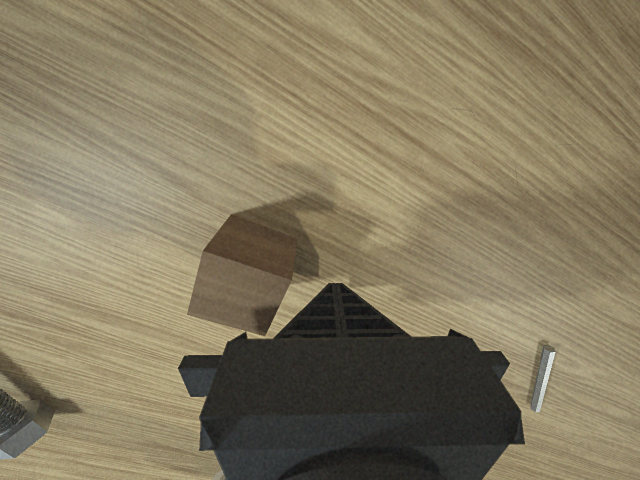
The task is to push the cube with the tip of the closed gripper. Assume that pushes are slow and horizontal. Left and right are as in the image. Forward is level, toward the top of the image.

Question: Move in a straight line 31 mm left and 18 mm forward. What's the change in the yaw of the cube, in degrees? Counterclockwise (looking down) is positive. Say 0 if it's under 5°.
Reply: 23

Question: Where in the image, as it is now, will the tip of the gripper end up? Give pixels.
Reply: (275, 266)

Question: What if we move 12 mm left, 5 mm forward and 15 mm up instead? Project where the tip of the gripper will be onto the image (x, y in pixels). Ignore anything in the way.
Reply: (312, 306)
